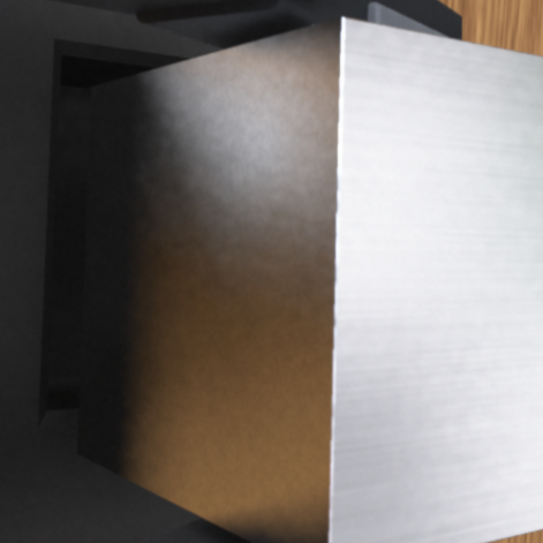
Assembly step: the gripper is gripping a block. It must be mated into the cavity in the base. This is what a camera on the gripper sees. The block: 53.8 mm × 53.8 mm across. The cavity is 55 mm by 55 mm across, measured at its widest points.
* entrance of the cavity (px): (217, 235)
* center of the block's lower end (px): (241, 268)
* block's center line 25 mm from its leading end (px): (331, 275)
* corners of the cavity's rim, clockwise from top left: (66, 53), (350, 92), (342, 386), (51, 413)
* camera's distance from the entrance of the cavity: 16.7 cm
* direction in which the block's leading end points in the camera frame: [-0.61, 0.03, 0.79]
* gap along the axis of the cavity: 7.7 mm
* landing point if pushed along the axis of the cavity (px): (218, 266)
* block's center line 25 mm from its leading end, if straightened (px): (331, 275)
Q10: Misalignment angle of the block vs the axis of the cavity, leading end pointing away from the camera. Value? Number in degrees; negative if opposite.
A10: 0.0
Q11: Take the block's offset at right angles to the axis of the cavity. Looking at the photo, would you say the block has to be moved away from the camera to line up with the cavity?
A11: No
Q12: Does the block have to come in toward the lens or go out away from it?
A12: in
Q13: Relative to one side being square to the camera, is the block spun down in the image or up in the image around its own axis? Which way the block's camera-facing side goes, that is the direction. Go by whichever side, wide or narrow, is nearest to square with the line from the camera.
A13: down
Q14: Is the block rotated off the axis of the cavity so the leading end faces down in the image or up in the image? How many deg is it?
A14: 0.0 deg
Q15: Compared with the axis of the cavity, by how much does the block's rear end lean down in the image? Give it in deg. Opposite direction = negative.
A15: 0.0
